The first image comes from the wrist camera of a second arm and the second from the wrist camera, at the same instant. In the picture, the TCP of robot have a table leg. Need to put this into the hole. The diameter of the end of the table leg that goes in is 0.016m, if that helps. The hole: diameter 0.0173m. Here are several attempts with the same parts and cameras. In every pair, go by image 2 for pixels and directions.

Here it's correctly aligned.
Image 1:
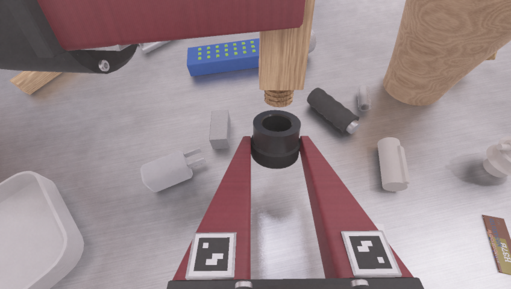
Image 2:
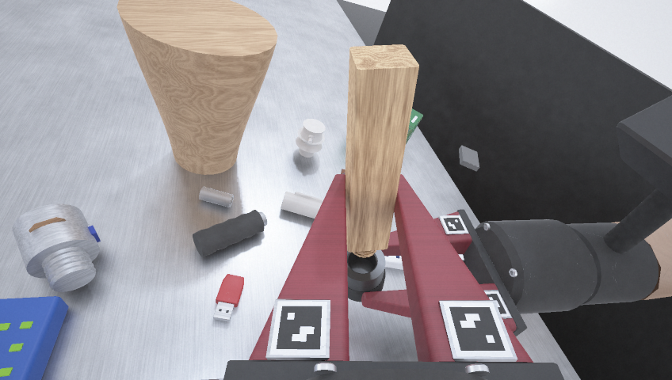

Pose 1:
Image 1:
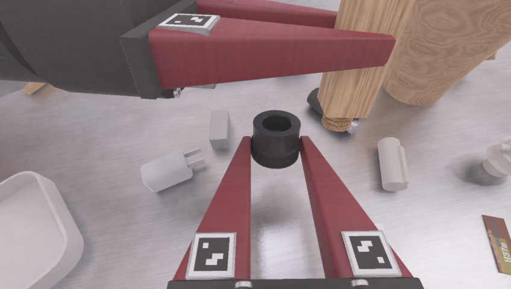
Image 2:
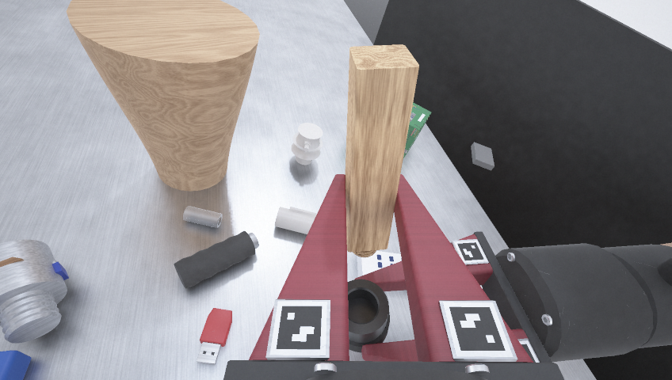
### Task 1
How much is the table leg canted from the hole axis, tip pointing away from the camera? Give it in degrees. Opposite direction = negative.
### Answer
-1.8
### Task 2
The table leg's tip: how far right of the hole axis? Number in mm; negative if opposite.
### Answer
0.6
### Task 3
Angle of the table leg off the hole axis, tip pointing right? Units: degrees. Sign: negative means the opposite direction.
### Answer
-2.4
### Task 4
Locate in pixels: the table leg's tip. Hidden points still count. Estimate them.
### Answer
(363, 246)
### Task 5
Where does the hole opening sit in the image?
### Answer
(360, 305)
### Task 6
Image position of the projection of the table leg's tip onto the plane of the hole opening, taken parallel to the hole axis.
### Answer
(363, 249)
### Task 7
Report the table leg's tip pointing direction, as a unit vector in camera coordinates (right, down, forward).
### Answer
[0.01, 0.71, 0.70]

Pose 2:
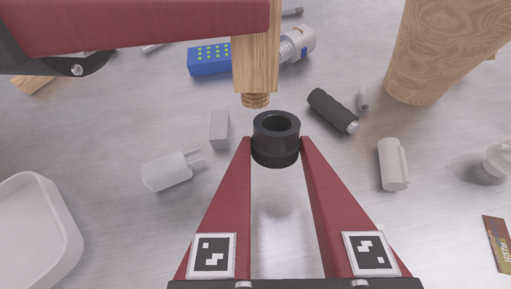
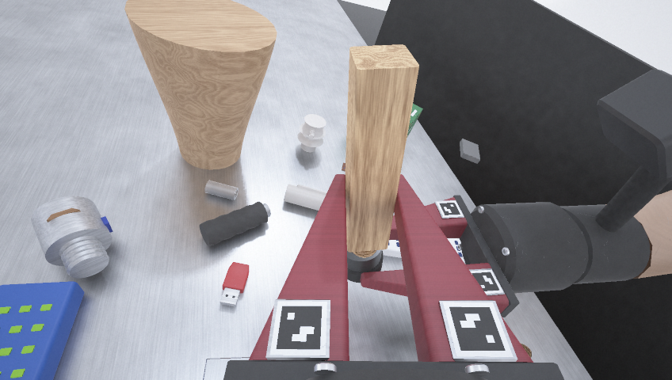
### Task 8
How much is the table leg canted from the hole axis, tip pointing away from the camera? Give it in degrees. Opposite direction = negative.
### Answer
0.0
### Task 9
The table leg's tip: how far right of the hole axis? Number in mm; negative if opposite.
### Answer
2.1
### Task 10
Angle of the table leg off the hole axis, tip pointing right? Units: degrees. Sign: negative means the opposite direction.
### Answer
-1.6
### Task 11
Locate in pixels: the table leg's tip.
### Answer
(363, 246)
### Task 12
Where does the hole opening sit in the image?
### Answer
(360, 242)
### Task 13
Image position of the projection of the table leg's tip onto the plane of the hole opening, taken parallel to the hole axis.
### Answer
(362, 259)
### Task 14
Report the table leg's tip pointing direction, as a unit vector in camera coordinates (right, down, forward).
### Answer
[0.01, 0.71, 0.70]

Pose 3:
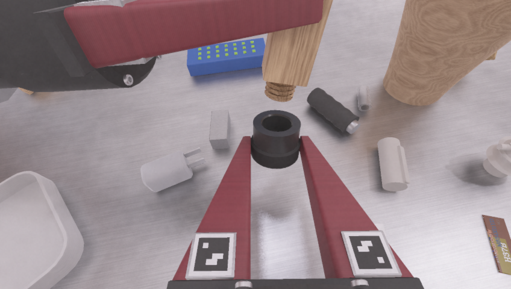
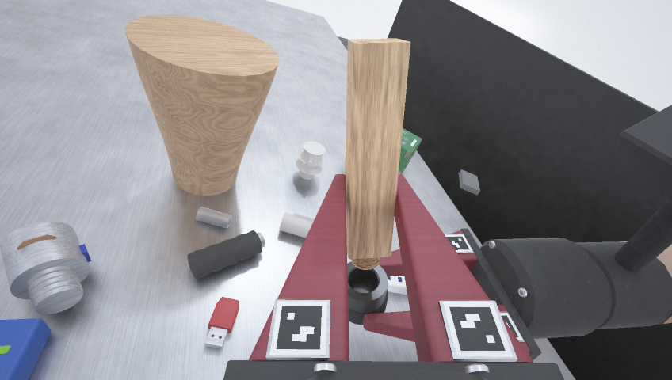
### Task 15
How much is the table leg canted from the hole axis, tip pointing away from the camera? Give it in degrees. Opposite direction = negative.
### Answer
-8.5
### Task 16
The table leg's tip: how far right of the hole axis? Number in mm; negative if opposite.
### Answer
0.2
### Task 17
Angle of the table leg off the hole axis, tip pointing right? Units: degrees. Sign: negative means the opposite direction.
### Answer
1.4
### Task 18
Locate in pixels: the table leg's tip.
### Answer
(365, 259)
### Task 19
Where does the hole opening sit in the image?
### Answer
(363, 278)
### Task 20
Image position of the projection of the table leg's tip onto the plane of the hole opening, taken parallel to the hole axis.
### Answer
(363, 279)
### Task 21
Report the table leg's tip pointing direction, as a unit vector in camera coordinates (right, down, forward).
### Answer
[0.01, 0.86, 0.51]
